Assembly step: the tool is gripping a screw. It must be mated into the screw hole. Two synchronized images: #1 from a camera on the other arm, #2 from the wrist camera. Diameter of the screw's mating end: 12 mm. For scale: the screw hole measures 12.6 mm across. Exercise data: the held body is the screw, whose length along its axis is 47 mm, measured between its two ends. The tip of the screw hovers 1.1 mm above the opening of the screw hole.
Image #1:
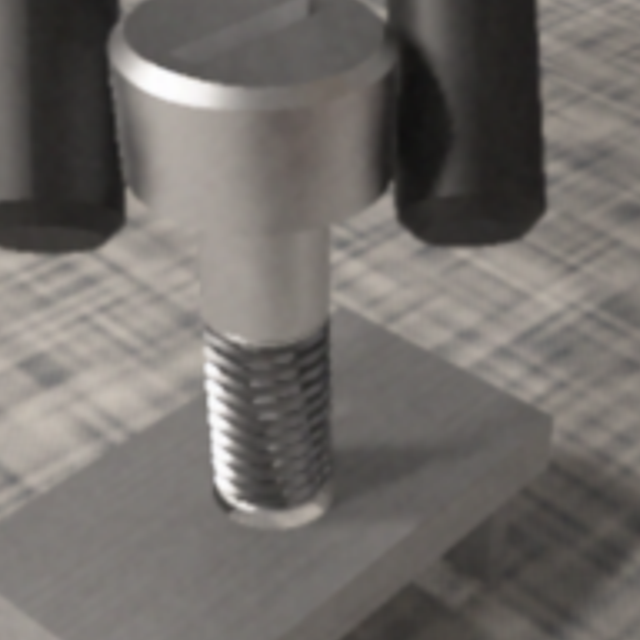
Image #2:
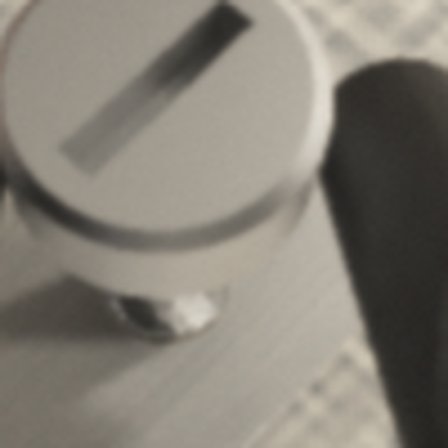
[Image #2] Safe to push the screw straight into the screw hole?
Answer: Yes. It's lined up and straight, so push it straight in.
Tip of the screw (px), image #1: (273, 477)
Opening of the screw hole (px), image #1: (275, 486)
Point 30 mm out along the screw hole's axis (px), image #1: (264, 230)
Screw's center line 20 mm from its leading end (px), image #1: (266, 314)
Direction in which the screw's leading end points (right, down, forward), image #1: [-0.05, 0.74, 0.68]
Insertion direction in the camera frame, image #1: [-0.05, 0.74, 0.68]
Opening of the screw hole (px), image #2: (164, 284)
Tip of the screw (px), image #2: (165, 281)
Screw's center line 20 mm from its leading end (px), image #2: (163, 217)
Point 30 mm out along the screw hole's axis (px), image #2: (160, 181)
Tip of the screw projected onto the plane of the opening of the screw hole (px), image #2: (165, 284)
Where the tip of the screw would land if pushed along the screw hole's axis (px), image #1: (274, 486)
